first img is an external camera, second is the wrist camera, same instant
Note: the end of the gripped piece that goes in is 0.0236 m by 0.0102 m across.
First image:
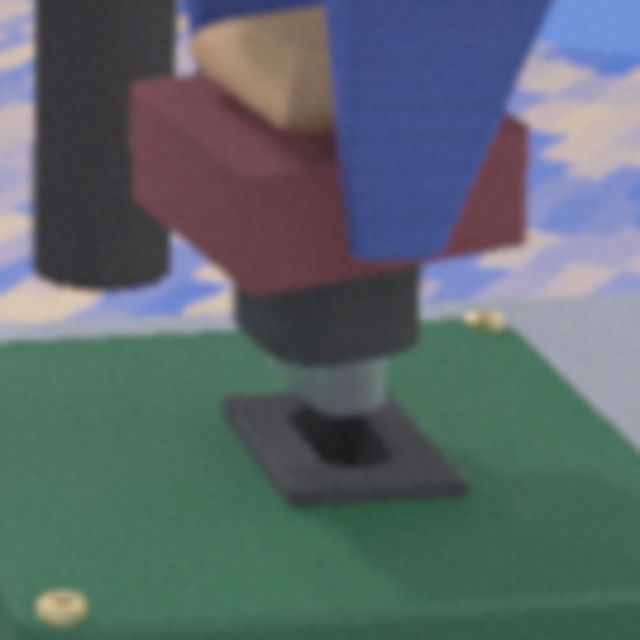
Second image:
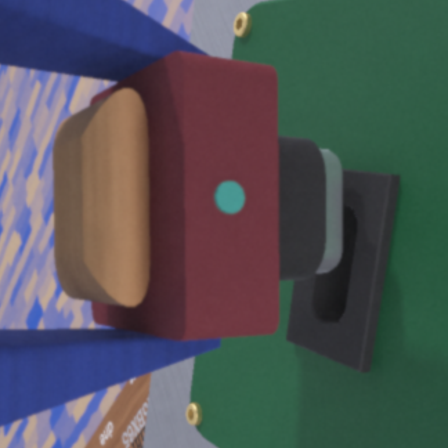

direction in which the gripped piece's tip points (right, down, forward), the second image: [0.84, -0.02, 0.55]
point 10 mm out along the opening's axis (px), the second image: (293, 261)
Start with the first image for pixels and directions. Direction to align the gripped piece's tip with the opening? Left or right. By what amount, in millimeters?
right, 2.3 mm
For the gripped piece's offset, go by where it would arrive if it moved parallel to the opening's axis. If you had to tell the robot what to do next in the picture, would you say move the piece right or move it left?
I'd say move it right.
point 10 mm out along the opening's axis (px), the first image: (343, 366)
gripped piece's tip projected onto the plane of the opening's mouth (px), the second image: (342, 213)
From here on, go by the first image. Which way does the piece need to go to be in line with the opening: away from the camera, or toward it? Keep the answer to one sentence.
It needs to go toward the camera.
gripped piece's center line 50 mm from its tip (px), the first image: (325, 32)
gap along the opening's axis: 4.0 mm
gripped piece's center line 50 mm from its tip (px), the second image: (69, 202)
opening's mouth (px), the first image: (340, 435)
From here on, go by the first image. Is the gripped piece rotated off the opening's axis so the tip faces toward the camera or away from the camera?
away
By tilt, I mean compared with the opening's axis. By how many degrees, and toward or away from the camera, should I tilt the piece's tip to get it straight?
4.4 degrees, toward the camera.
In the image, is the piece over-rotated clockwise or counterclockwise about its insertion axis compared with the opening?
counterclockwise
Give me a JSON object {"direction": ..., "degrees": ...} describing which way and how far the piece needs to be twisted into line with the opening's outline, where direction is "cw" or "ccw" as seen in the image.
{"direction": "cw", "degrees": 9.6}
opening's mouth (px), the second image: (333, 264)
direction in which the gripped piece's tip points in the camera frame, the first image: [0.03, 0.88, 0.48]
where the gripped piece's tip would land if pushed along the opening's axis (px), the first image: (324, 410)
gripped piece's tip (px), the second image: (327, 211)
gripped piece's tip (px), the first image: (326, 382)
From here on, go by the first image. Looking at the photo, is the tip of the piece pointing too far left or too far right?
It's pointing too far right.
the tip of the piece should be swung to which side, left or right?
left
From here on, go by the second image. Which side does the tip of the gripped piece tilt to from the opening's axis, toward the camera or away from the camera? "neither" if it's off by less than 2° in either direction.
toward
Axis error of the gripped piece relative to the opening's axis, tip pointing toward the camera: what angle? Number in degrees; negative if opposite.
3.9
